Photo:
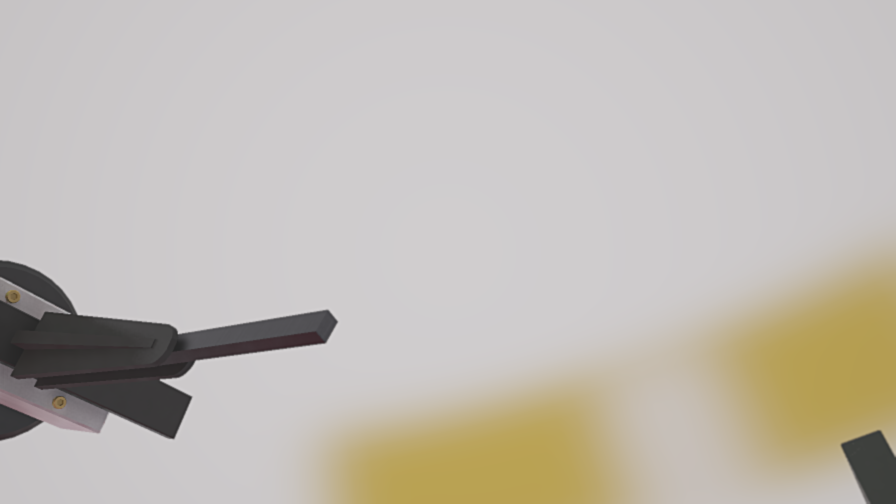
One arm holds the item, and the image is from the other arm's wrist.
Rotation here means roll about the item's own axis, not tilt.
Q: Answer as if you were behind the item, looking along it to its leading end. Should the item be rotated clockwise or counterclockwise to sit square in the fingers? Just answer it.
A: clockwise
